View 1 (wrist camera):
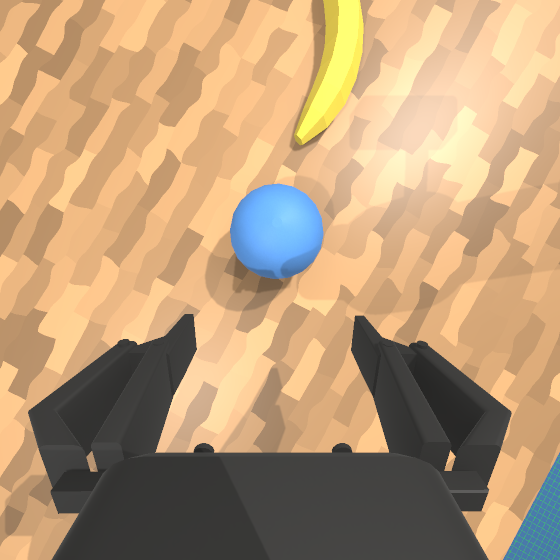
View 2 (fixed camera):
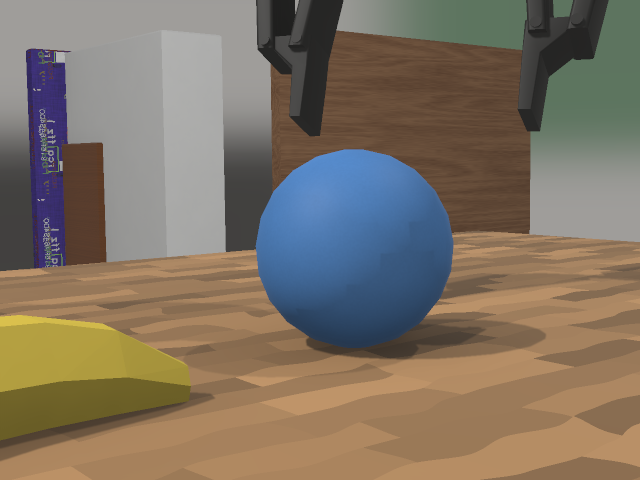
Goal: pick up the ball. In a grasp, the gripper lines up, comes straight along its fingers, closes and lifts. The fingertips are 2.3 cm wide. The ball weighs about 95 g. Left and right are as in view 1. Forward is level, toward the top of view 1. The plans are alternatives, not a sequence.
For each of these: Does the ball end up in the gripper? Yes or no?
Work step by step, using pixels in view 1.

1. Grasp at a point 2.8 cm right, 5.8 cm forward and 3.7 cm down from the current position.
Open fingertips: (251, 240) and (377, 241)
Their height above the table: 4.1 cm
Way in: a finger hits the ball at (248, 239).
Answer: No

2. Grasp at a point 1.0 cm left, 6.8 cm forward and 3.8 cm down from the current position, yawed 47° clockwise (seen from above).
Open fingertips: (218, 179) and (302, 273)
Their height above the table: 4.0 cm
Way in: clear.
The fingers overlap it by 2.5 cm from their tips.
Width at the pads: 6.4 cm
Once gripped, the pads press on it about 10° from head-on.
Weight: about 95 g
Center of mass: (276, 232)
The pads can hold that.
Answer: Yes

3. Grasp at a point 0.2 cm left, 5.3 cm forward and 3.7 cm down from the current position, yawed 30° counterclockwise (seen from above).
Open fingertips: (215, 279) and (326, 216)
Their height above the table: 4.1 cm
Way in: clear.
The fingers overlap it by 2.4 cm from their tips.
Width at the pads: 6.3 cm
Once gripped, the pads press on it about 10° from head-on.
Weight: about 95 g
Center of mass: (276, 232)
The pads can hold that.
Answer: Yes

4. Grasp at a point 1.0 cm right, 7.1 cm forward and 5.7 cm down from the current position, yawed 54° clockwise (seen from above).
Open fingertips: (254, 181) and (321, 274)
Their height above the table: 2.1 cm
Way in: clear.
The fingers overlap it by 4.9 cm from their tips.
Width at the pads: 6.7 cm
Once gripped, the pads press on it head-on.
Weight: about 95 g
Center of mass: (276, 232)
The pads can hold that.
Answer: Yes
